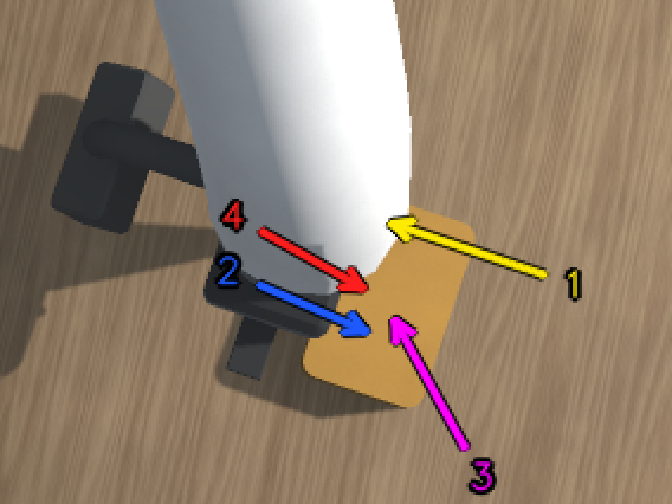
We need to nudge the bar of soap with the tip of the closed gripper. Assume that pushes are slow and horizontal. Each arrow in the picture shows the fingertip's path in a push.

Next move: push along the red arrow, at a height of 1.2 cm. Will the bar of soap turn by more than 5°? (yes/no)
no

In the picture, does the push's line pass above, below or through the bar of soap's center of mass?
Through it

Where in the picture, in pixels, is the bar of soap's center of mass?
(386, 301)

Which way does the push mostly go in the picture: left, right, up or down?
right
